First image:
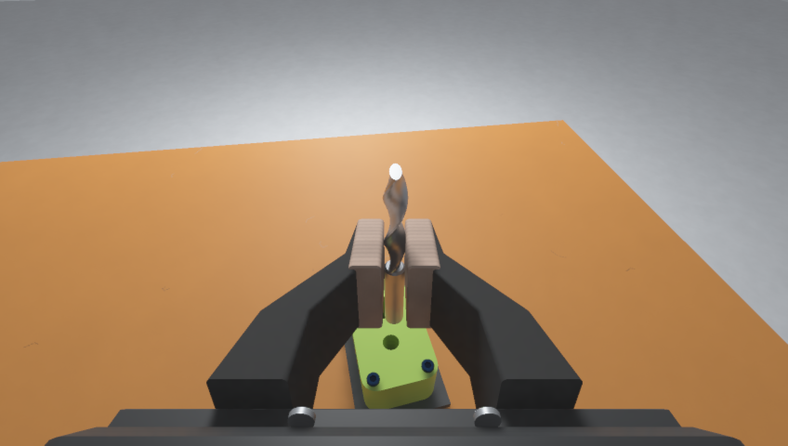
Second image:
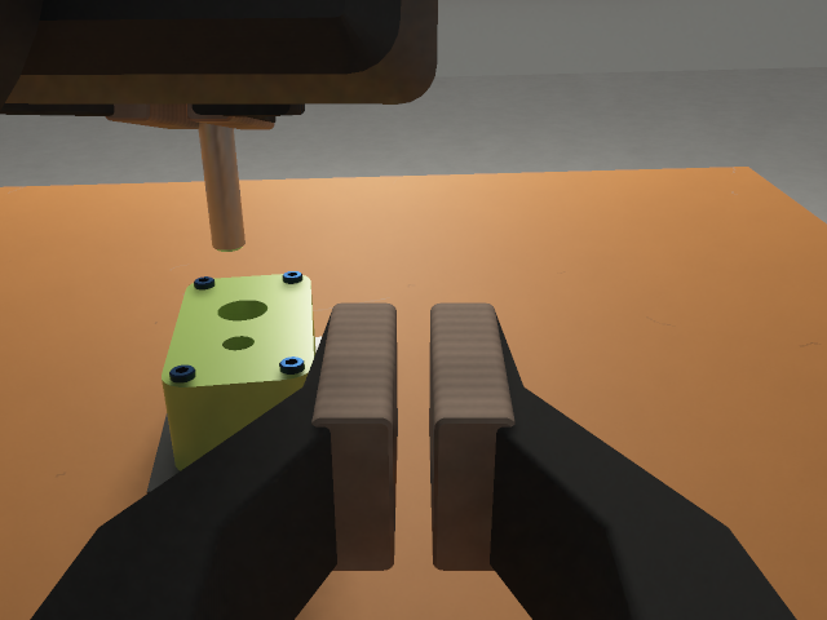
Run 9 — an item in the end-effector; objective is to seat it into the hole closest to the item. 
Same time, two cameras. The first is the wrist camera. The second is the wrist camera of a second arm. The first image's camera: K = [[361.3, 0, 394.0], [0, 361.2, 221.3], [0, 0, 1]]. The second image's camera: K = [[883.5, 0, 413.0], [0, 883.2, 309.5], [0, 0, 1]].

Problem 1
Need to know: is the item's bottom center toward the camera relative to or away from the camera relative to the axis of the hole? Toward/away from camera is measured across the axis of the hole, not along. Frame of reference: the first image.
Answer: toward
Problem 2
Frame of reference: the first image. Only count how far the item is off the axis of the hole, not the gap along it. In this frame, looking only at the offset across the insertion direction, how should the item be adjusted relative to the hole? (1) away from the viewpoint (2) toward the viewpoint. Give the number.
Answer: 1
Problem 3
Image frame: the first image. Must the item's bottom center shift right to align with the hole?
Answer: no
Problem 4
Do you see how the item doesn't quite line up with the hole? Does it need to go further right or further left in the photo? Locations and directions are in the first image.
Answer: It needs to go further left.
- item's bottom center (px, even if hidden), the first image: (394, 317)
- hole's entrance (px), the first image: (390, 342)
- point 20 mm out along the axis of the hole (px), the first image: (390, 321)
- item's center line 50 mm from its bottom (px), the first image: (394, 241)
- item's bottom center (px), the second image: (229, 247)
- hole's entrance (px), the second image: (238, 343)
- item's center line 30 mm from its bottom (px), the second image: (215, 128)
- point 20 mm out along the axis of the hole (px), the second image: (230, 273)
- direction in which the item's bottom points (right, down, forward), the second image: [0.02, 0.91, 0.42]
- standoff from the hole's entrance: 28.3 mm
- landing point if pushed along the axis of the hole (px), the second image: (240, 348)
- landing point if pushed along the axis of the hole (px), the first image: (393, 347)
